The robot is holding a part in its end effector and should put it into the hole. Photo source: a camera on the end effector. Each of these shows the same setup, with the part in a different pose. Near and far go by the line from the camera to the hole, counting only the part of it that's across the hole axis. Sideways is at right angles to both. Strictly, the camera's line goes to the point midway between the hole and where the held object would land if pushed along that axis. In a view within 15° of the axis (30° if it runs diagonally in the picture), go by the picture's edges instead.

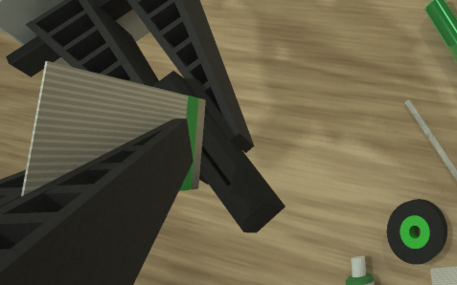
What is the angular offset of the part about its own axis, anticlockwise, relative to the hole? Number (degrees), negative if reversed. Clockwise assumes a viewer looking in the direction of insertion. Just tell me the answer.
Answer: -41

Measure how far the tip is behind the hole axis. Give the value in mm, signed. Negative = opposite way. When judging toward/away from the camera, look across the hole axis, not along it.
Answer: -2.1

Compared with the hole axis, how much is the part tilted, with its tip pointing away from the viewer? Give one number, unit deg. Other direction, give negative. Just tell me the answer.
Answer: -1
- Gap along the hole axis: 11.3 mm

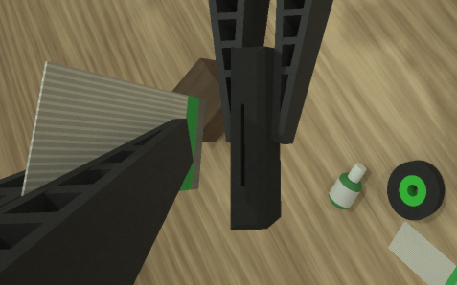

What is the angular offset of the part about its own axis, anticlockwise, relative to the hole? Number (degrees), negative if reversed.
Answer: 0

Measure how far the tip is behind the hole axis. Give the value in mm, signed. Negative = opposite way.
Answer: 5.6
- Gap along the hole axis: 14.1 mm
